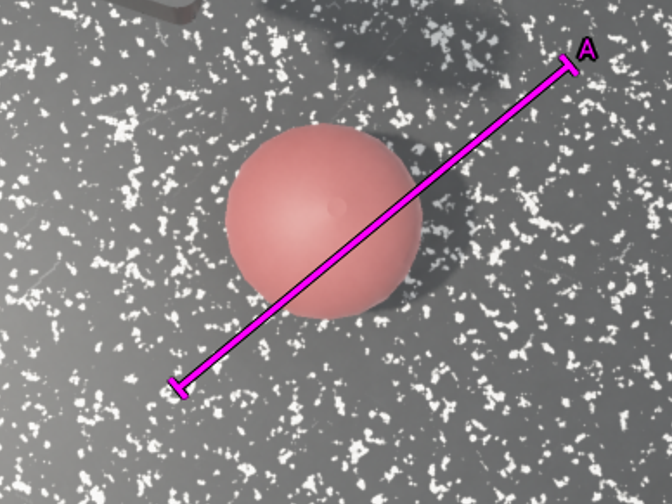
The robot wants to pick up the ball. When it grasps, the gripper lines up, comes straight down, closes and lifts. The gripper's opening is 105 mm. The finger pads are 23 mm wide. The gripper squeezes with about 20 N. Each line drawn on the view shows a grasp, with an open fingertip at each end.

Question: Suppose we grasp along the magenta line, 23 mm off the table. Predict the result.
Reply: It's held firmly, and lifts cleanly.
